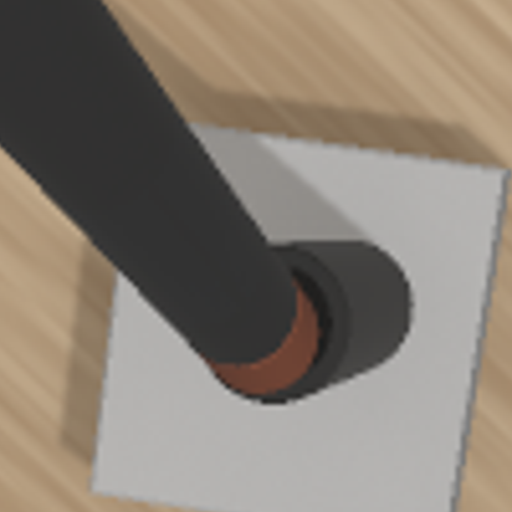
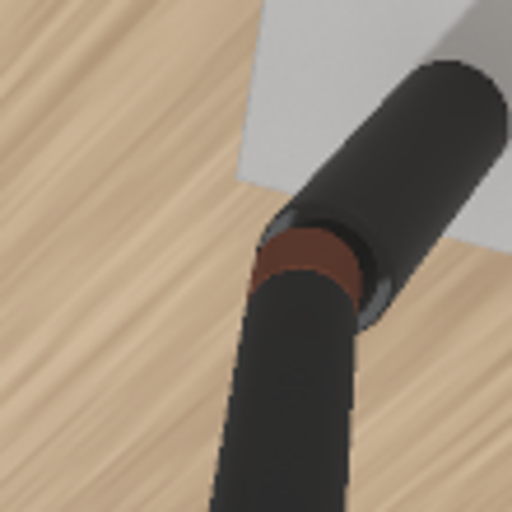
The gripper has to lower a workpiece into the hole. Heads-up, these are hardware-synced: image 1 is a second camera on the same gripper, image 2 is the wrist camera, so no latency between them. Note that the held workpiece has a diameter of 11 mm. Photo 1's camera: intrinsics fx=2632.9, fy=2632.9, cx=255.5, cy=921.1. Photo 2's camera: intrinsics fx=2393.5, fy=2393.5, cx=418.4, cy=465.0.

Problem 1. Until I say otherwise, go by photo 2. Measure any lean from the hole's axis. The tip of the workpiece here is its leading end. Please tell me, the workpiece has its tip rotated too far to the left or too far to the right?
Too far to the left.

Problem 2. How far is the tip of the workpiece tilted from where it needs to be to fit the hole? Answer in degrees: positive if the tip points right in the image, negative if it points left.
-15°

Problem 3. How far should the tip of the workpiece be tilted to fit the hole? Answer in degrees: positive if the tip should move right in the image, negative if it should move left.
+15°

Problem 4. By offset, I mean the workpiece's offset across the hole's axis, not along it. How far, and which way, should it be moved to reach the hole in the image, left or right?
1.1 mm right

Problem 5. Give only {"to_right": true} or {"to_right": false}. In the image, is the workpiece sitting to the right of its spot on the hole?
{"to_right": false}
